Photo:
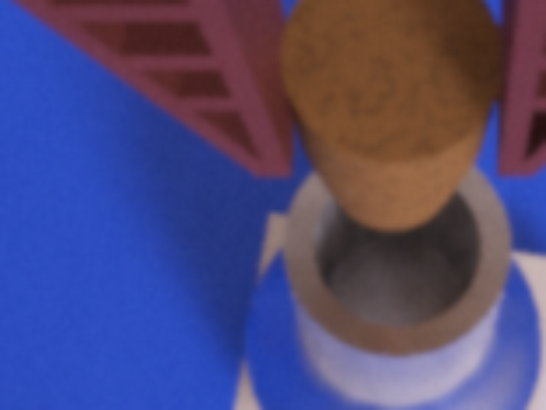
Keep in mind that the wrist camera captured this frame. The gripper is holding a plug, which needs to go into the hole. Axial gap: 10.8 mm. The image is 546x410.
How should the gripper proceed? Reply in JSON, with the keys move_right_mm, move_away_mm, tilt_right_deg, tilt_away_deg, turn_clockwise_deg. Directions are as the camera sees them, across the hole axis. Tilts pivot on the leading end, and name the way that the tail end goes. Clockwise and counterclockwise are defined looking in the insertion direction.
{"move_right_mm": 1.0, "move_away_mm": -5.1, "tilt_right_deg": 0, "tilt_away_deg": 0, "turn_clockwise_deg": 0}

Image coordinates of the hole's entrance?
(397, 245)

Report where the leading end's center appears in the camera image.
(390, 166)

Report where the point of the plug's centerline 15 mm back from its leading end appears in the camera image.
(391, 109)

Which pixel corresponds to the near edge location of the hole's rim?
(395, 326)

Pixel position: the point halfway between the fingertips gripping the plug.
(395, 126)

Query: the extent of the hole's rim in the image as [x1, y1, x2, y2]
[314, 165, 481, 326]

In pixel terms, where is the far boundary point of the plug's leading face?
(392, 103)

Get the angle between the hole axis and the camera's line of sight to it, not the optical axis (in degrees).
17°

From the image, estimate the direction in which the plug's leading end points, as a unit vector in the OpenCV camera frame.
[-0.05, 0.16, 0.99]

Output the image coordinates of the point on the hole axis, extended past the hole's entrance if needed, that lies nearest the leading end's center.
(399, 214)

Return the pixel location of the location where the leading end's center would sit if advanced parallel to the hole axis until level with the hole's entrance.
(390, 200)
